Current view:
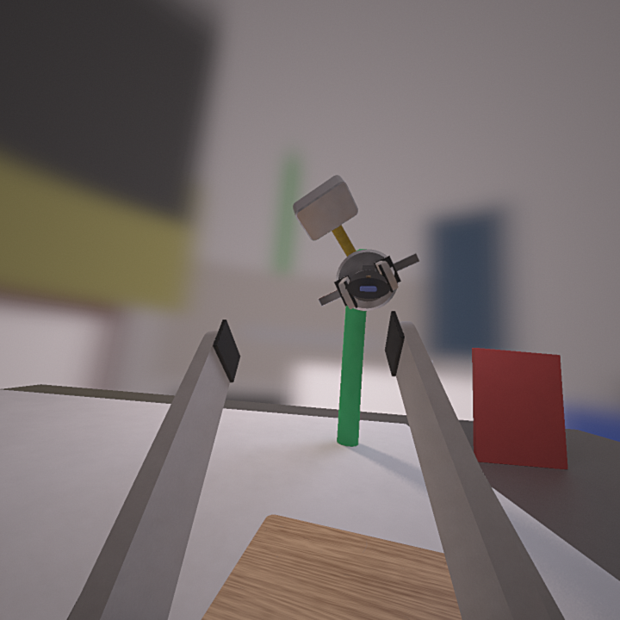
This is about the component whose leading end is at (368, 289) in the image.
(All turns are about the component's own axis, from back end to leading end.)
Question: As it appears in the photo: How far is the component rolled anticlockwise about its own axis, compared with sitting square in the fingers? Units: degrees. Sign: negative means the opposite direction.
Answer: -27
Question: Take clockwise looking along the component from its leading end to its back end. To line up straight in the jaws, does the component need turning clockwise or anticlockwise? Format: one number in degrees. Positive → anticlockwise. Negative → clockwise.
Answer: +27
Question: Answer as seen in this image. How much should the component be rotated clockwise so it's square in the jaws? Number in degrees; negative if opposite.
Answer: -27
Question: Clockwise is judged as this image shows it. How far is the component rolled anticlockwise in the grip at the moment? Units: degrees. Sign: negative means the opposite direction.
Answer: -27
